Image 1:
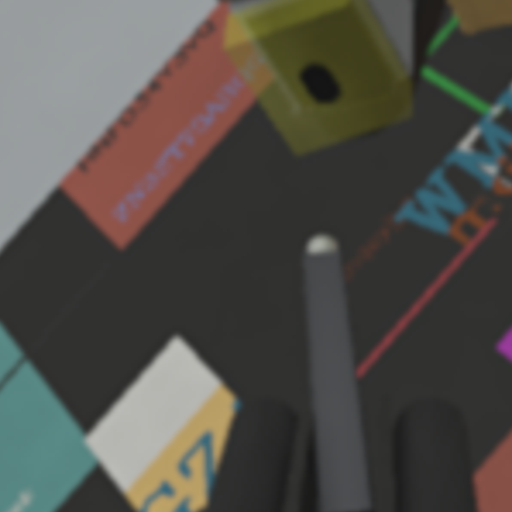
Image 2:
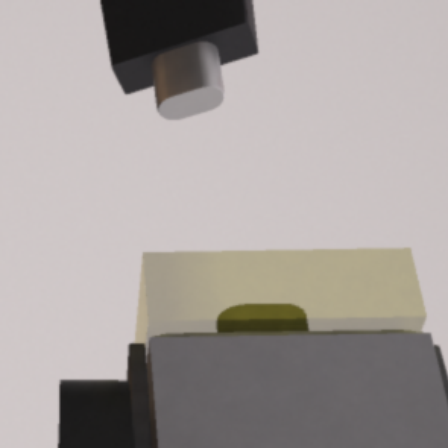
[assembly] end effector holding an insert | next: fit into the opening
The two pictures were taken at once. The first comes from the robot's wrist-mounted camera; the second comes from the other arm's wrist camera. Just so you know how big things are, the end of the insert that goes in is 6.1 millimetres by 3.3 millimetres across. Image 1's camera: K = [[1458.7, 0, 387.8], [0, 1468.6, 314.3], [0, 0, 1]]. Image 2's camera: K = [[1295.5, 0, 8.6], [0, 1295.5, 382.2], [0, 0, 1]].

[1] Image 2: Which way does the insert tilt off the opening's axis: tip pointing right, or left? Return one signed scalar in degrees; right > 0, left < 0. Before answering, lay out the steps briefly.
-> Tip at (191, 103)
10 mm back along its center line: (179, 20)
If it were straight, that would be at (182, 28)
The difference has a component of 1.8 px left
At about 11.1 px/mm, that's 1.8 / 11.1 = 0.2 mm
Its tail end leans asin(0.2 / 10) = 1° that way, so its tip points right
=> 1

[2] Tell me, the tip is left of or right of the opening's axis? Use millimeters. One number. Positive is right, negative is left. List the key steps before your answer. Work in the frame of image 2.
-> Tip at (191, 103), opening at (261, 320)
Gap along the axis ≈ 24.4 mm
Pushed straight in, it lands at (217, 324)
Its miss has a component of 44.0 px left
Scale that way ≈ 13.35 px/mm
Offset = 44.0 / 13.35 = 3.3 mm
=> -3.3

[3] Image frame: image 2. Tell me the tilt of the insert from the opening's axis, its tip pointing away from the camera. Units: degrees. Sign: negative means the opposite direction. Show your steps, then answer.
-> Tip at (191, 103)
10 mm back along its center line: (179, 20)
If it were straight, that would be at (182, 28)
The difference has a component of 8.6 px closer to the camera
At about 8.68 px/mm, that's 8.6 / 8.68 = 1.0 mm
Its tail end leans asin(1.0 / 10) = 6° that way, so its tip points farther from the camera
=> 6

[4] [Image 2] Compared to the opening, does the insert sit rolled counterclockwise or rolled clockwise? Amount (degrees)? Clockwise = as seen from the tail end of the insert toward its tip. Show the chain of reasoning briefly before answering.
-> Across its tip, its midline runs from (158, 113) to (224, 93)
Matched to the opening, that would run from (156, 105) to (225, 102)
So it's rolled about 22° clockwise
=> clockwise, 22 deg
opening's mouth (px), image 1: (320, 84)
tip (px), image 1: (323, 254)
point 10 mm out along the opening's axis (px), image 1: (318, 142)
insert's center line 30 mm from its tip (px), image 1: (344, 481)
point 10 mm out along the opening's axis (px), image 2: (247, 222)
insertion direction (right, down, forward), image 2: [0.00, 0.82, -0.58]
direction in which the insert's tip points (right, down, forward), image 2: [0.04, 0.86, -0.50]
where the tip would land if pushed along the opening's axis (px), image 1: (328, 103)

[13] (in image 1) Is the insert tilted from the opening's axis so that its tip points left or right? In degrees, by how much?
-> left, 6 deg

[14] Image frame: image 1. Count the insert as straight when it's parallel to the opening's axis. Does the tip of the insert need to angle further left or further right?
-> Further right
